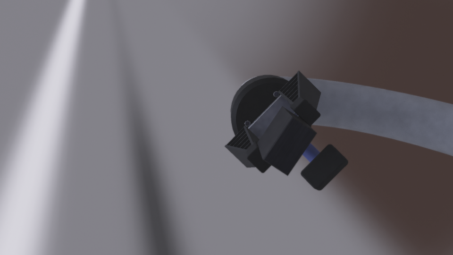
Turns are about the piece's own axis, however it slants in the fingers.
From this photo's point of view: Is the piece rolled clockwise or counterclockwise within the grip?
Counterclockwise
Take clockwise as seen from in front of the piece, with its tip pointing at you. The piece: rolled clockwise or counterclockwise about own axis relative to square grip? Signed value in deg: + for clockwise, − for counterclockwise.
-11
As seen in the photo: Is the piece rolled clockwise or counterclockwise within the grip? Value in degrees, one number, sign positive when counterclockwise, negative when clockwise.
+11
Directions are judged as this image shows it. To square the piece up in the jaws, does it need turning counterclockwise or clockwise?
Clockwise
